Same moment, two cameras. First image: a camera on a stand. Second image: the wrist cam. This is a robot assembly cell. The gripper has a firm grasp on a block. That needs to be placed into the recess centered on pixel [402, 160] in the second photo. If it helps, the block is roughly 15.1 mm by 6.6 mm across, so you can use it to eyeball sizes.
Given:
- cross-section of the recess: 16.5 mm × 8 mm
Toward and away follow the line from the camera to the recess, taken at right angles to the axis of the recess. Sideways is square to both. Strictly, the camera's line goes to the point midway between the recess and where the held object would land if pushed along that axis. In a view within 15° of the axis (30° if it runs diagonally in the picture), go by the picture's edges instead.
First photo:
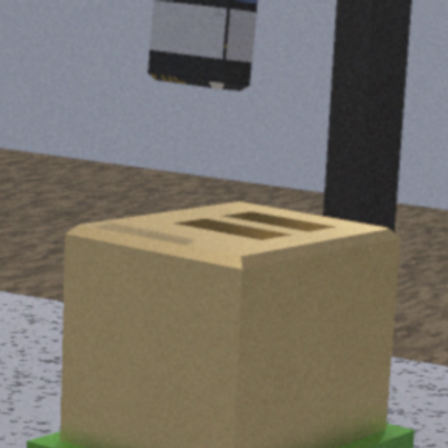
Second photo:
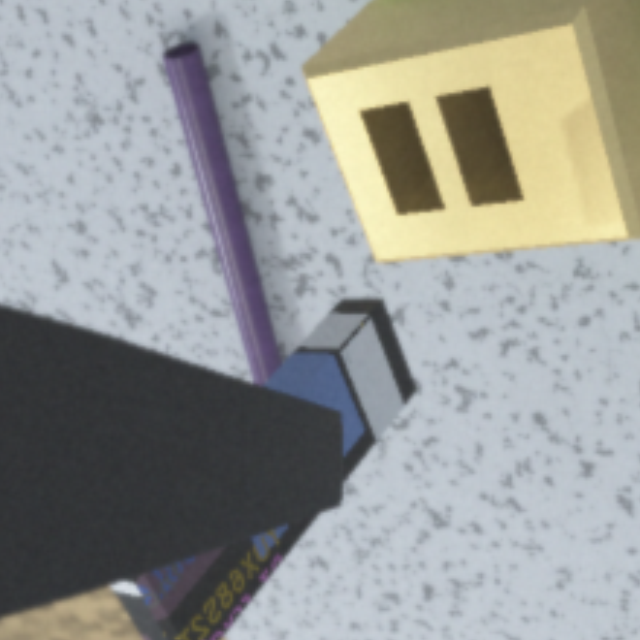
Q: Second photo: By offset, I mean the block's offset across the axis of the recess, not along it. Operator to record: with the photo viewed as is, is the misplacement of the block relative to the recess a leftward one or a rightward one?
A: Rightward
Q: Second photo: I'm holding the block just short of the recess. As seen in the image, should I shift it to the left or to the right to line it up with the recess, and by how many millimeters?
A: To the left, 13.3 mm
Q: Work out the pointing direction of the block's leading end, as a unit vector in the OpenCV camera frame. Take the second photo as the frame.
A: [0.54, -0.64, 0.55]
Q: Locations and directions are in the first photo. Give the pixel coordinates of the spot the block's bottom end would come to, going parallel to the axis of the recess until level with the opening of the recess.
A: (192, 205)
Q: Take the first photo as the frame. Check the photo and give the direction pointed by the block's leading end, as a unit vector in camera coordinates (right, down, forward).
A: [-0.12, 0.98, 0.18]
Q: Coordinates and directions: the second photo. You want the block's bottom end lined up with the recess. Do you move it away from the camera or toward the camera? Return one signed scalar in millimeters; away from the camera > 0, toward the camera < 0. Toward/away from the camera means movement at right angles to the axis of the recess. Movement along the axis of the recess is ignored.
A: -10.5
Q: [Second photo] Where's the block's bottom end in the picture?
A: (383, 340)
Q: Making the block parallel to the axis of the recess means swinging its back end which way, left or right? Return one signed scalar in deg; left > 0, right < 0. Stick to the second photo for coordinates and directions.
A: -2.5
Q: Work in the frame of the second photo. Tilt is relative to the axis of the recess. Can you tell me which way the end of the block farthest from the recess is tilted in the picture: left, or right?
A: Left
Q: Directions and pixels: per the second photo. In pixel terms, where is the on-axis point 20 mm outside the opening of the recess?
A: (337, 236)
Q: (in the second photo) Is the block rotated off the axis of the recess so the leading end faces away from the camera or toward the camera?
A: toward
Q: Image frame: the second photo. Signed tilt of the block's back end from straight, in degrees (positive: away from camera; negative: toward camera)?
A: +3.7°
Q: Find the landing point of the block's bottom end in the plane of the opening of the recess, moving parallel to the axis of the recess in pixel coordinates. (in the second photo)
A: (439, 265)
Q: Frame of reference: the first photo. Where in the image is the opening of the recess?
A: (279, 221)
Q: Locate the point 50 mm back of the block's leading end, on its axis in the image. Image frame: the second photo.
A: (168, 595)
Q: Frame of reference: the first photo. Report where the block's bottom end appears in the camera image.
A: (198, 85)
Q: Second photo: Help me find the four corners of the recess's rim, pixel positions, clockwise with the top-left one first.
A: (358, 110), (408, 100), (446, 209), (397, 215)
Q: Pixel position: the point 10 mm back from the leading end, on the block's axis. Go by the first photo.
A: (203, 21)
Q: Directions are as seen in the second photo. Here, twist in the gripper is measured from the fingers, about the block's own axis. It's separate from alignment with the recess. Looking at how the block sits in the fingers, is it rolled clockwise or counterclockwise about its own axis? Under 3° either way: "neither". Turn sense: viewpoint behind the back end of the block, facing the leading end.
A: neither
